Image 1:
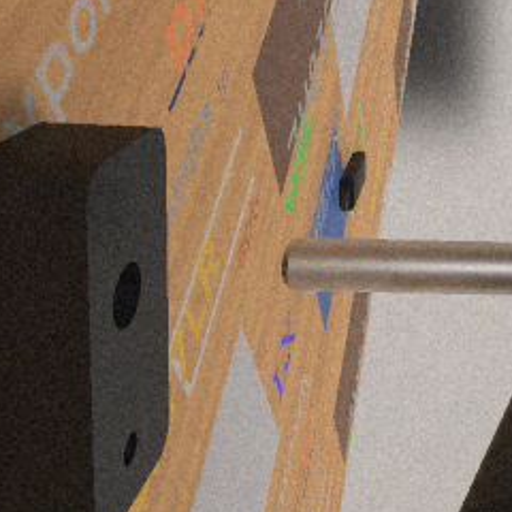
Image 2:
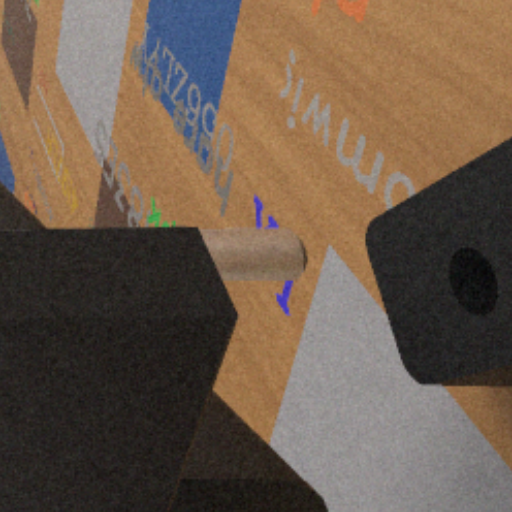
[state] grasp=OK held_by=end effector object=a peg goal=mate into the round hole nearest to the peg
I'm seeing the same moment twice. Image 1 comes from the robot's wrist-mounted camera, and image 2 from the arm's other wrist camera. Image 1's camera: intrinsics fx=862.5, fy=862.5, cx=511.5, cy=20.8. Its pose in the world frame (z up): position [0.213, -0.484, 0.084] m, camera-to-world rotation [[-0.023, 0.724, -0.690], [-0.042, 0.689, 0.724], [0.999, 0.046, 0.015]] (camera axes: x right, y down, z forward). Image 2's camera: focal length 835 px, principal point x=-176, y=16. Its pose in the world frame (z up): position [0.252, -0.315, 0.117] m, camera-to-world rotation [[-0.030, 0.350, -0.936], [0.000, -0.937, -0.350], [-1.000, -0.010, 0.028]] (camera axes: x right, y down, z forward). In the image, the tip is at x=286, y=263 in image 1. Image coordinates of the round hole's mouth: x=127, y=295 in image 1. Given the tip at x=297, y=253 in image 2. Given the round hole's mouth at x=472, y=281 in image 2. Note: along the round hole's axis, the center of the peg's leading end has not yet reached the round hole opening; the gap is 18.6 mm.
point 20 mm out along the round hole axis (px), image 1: x=289, y=301
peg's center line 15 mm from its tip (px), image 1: x=403, y=266
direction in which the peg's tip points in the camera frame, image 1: [-1.00, -0.02, 0.01]
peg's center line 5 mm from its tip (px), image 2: x=258, y=254
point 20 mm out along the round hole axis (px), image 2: x=307, y=278
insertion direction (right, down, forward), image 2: [1.00, 0.01, -0.03]
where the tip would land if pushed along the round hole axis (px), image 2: x=444, y=256
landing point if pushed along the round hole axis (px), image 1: x=140, y=257

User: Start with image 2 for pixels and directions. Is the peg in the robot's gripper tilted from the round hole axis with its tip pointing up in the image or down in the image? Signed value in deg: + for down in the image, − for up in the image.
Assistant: -2

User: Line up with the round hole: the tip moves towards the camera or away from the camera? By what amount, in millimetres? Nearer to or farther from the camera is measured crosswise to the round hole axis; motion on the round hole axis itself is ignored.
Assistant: 4.1 mm towards

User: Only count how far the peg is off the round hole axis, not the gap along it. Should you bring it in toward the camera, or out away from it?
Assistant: In toward the camera

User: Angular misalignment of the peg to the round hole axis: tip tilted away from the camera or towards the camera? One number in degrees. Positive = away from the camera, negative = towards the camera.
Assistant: -1

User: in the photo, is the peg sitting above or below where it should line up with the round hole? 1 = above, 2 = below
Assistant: 1

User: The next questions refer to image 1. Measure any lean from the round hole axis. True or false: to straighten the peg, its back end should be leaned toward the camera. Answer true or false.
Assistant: false

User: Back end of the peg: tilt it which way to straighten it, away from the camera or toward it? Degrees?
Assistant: Away from the camera, 2°
